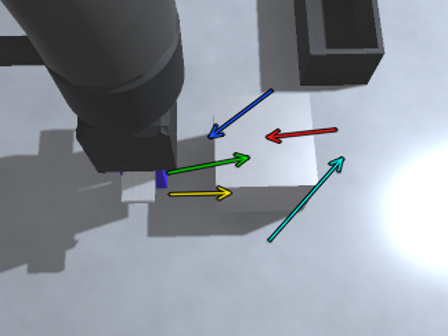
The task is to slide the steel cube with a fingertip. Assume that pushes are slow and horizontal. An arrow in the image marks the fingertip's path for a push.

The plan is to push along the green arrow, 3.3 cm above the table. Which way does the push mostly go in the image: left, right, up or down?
right

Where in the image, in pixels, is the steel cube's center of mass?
[260, 156]

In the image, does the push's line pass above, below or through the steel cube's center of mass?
Through it

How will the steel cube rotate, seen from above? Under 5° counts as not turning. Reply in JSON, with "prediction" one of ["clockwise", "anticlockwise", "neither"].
{"prediction": "neither"}
